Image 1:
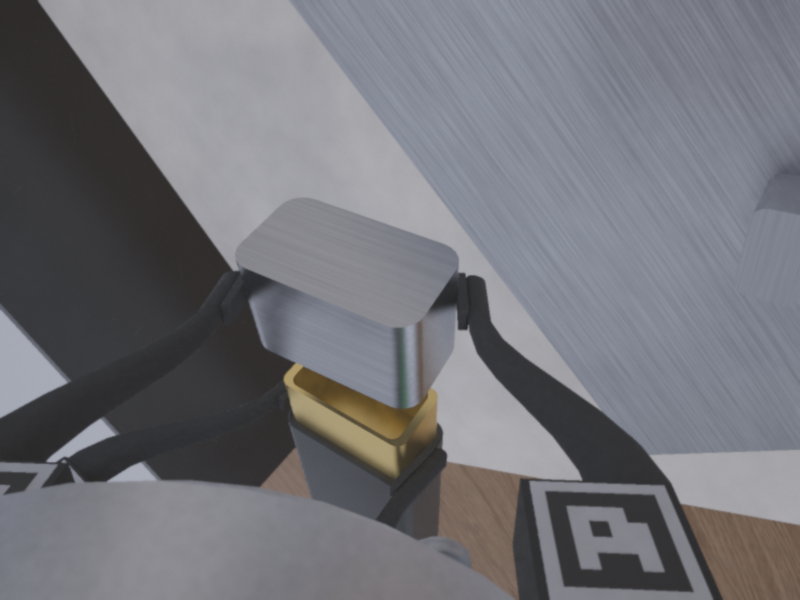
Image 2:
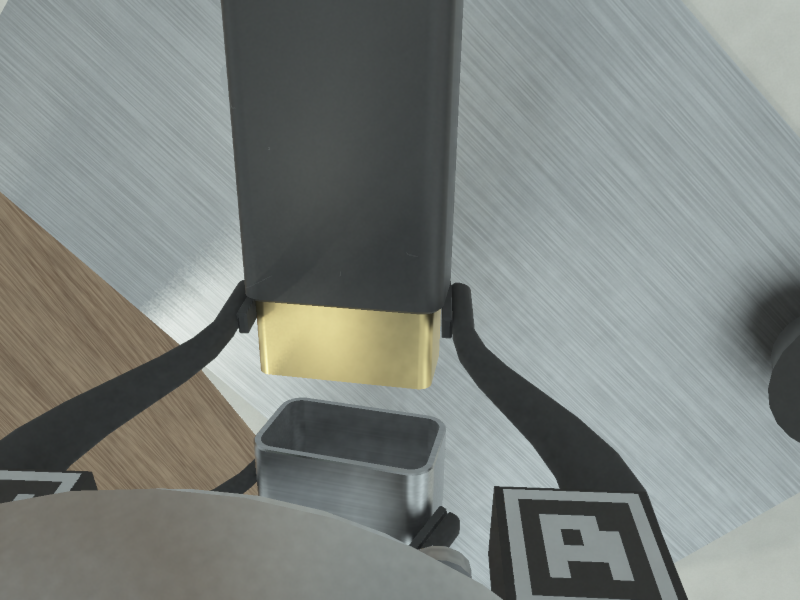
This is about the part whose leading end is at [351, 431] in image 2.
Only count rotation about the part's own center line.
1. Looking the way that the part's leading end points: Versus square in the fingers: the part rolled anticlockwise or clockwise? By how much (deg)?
Clockwise, 26 deg

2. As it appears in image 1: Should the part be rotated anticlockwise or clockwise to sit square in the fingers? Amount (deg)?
Anticlockwise, 26 deg
